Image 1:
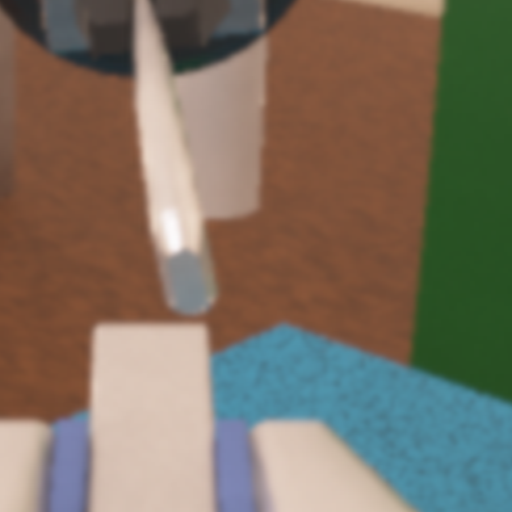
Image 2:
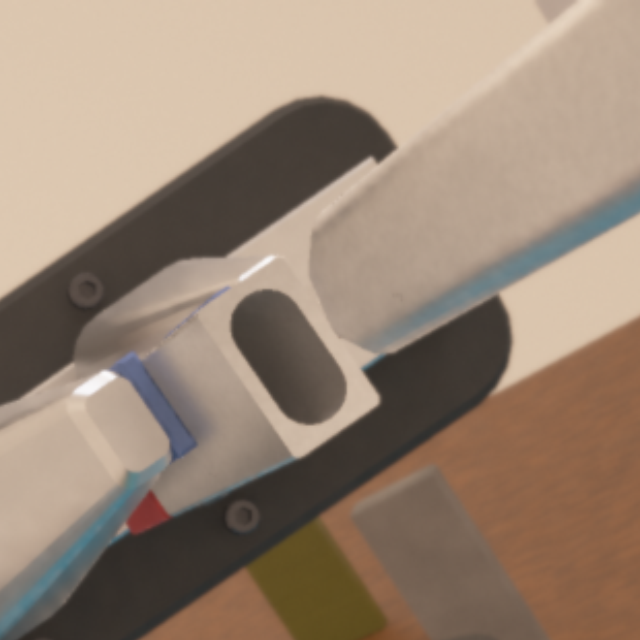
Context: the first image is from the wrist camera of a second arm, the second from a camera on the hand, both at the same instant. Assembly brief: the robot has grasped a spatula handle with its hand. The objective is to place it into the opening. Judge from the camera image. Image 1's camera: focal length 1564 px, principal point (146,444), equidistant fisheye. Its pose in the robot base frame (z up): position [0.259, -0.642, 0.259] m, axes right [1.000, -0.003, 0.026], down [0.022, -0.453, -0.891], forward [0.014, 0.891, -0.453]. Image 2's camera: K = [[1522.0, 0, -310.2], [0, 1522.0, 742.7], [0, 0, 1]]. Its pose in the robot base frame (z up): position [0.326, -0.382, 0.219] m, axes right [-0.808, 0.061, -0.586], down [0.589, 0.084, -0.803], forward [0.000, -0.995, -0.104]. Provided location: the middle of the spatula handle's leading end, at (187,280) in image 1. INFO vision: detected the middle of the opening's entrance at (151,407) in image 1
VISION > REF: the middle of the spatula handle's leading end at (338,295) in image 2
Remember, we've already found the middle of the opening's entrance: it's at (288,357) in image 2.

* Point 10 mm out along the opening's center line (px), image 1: (151,350)
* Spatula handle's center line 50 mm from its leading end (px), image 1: (159,102)
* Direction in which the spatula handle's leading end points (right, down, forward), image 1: [0.05, 0.54, -0.84]
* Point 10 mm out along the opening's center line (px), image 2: (335,327)
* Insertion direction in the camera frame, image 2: [0.00, 0.00, 1.00]
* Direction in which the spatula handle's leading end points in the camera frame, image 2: [-0.04, 0.02, 1.00]
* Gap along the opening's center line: 20.2 mm
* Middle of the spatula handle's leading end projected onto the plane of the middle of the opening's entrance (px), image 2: (243,360)
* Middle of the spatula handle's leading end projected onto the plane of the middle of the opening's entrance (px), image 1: (192,386)

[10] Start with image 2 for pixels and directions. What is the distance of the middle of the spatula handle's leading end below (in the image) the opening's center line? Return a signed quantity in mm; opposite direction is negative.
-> 0.3

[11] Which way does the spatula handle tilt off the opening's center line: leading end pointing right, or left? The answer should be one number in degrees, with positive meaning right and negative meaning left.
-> -2

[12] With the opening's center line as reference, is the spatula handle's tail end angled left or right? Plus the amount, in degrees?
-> Right, 2°

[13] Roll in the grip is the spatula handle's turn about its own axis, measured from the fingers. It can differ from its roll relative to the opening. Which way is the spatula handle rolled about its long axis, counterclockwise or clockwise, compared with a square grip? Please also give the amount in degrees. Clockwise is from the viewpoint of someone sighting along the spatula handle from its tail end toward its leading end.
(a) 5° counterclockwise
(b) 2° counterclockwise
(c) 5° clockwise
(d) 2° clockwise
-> c

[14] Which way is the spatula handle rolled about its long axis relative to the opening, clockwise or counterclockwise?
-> Clockwise

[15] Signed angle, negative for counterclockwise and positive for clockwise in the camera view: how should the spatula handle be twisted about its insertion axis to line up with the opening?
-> -11°

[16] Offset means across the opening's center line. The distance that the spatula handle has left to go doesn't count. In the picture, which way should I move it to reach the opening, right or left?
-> right

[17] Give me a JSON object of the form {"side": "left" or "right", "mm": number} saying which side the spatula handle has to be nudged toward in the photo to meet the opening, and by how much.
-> {"side": "right", "mm": 4.1}

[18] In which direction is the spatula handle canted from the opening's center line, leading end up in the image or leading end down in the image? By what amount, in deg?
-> Down, 1°

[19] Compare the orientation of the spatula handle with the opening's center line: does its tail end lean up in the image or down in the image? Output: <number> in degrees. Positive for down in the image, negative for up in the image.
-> -1

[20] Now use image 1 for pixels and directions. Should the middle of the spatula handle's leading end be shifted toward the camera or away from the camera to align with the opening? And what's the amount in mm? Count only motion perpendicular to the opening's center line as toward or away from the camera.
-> Away, 1.9 mm

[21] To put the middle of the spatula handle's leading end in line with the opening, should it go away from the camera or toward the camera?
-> Away
